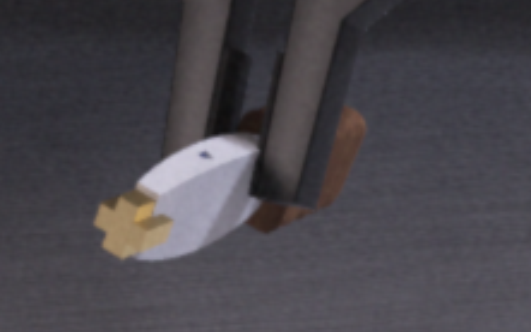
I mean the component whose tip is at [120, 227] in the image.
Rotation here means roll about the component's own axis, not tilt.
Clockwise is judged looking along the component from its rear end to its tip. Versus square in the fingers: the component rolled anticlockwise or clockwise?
Anticlockwise
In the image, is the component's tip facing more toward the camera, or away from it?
Toward
